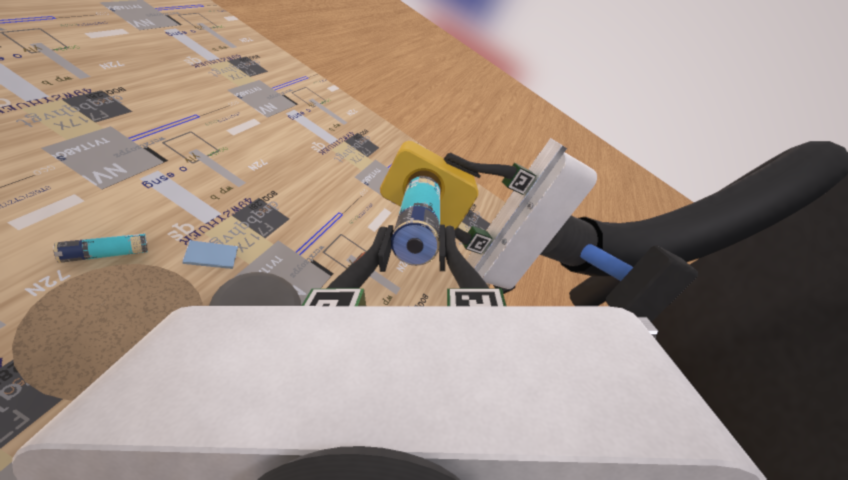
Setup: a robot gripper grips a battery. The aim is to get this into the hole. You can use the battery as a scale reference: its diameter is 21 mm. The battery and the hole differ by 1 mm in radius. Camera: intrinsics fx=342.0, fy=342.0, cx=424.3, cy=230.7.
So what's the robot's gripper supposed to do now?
It's lined up and straight, so push it straight in.
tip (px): (423, 192)
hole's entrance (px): (423, 189)
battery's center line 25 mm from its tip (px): (420, 207)
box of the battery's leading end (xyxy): [406, 176, 440, 208]
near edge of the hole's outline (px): (426, 171)
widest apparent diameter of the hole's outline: 36 px
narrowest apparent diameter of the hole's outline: 34 px
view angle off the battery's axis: 19°
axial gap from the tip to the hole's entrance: 7.2 mm
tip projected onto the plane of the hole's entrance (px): (423, 189)
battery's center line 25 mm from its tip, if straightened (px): (420, 207)
